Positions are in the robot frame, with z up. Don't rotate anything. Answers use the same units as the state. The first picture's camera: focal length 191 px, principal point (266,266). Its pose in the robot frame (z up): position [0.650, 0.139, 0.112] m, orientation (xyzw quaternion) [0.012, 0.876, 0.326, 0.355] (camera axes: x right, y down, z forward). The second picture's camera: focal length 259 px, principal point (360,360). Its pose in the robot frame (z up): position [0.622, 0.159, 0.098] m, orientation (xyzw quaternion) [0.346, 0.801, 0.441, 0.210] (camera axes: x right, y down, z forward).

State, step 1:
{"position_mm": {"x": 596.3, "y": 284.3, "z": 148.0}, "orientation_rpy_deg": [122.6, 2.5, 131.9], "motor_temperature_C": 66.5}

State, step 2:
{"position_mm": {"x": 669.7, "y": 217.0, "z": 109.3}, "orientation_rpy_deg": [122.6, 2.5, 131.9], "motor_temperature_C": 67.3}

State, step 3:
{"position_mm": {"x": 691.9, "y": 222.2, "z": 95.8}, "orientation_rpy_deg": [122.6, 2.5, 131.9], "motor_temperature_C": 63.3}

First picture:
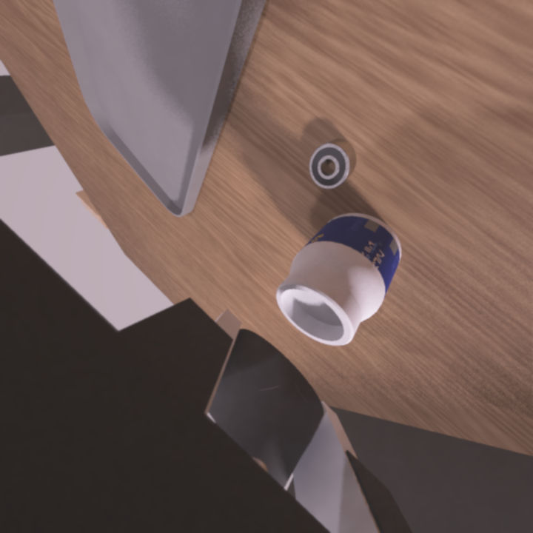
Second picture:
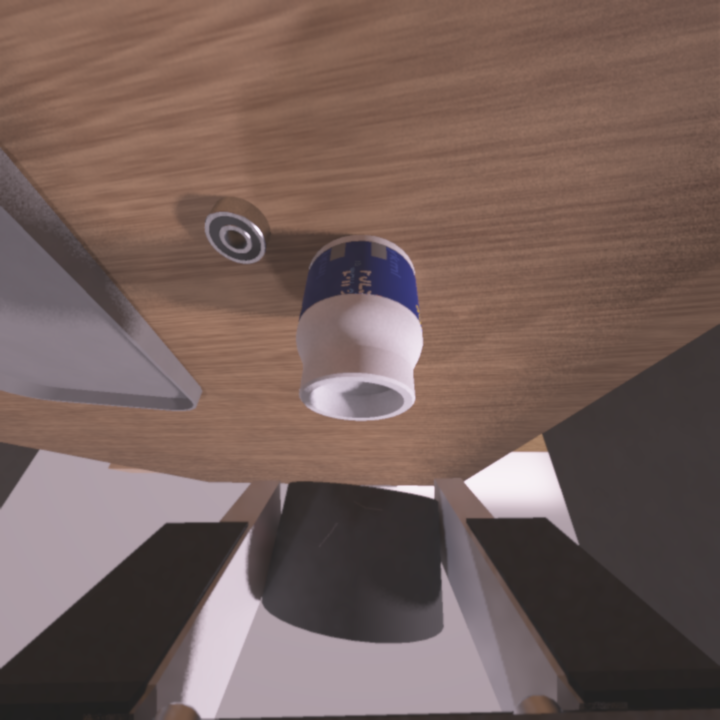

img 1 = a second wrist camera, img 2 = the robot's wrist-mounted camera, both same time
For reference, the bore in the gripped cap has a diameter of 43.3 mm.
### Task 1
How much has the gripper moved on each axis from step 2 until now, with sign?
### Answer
{"x": 22.2, "y": 5.2, "z": -13.5}
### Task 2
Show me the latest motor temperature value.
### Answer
63.3 C
